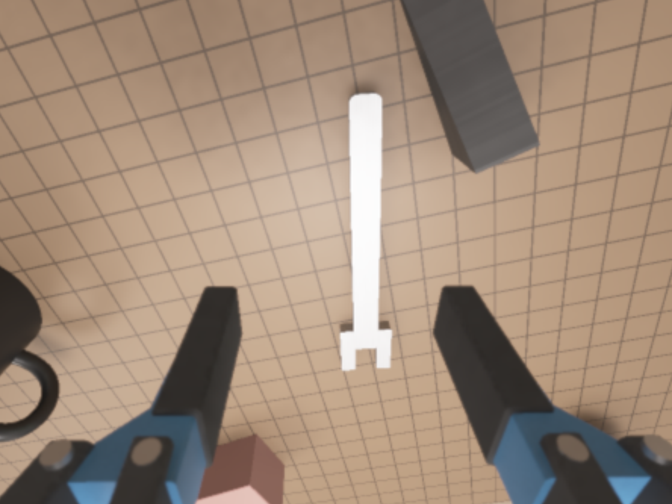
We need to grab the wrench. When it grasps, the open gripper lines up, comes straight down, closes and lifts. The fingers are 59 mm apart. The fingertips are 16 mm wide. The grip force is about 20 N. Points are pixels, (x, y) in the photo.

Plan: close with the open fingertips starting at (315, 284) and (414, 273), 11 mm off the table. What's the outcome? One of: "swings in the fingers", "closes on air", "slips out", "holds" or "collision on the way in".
closes on air
